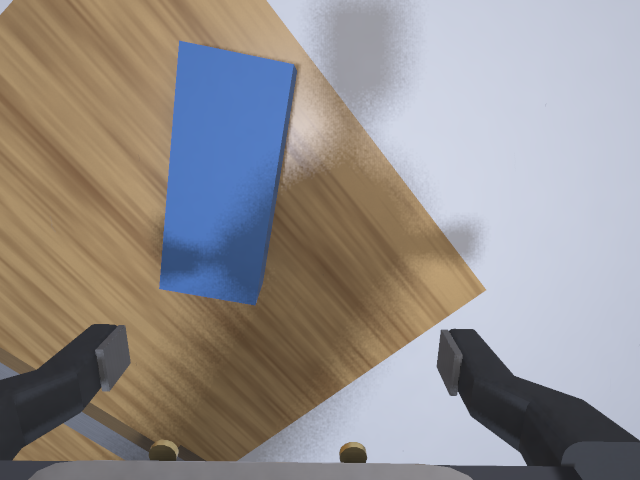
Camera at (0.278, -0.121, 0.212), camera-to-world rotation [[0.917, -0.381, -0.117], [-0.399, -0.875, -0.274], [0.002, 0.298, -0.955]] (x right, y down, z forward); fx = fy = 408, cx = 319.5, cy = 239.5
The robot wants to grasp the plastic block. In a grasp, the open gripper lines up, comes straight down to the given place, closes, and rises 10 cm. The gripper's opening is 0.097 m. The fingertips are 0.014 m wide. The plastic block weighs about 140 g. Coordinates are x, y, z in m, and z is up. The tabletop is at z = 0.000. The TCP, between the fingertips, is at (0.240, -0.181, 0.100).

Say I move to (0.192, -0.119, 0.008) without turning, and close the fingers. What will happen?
A finger hits the plastic block on the way in.

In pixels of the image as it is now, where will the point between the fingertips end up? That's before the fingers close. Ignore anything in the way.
(159, 179)

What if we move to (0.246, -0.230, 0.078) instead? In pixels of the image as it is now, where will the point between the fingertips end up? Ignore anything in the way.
(353, 410)

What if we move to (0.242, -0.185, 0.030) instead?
(302, 271)

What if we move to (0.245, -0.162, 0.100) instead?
(269, 289)

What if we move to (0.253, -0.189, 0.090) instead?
(328, 334)

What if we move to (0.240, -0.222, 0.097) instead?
(334, 436)

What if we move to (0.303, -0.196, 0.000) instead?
(415, 227)

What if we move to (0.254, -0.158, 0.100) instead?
(293, 266)
